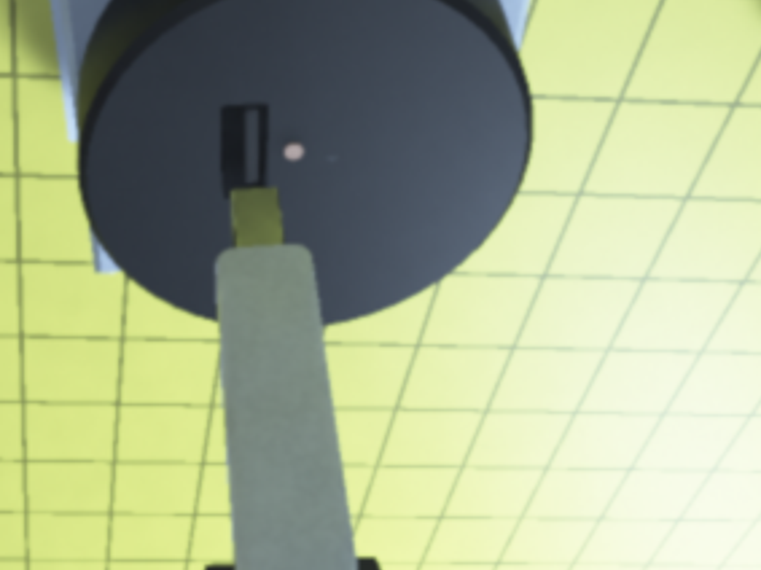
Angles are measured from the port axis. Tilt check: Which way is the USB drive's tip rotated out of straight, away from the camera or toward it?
The tip is rotated 4° away from the camera.
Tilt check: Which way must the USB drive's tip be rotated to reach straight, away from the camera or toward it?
The tip must be rotated 4° toward the camera.
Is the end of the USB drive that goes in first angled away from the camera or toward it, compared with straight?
away
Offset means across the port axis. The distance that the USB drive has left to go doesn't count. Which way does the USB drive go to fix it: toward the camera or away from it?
Away from the camera, 3.4 mm.
